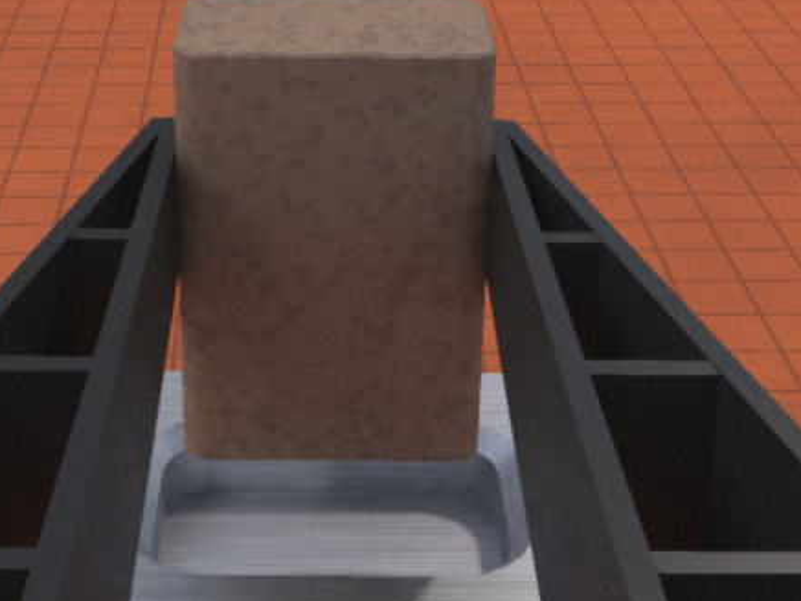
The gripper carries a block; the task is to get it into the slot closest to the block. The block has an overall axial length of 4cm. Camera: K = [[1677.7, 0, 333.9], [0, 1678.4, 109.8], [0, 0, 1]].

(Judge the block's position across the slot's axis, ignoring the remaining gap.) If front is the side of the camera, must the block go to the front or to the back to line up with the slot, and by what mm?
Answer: To the front, 1 mm.
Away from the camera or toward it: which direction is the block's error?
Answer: Away from the camera.
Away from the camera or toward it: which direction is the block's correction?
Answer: Toward the camera.
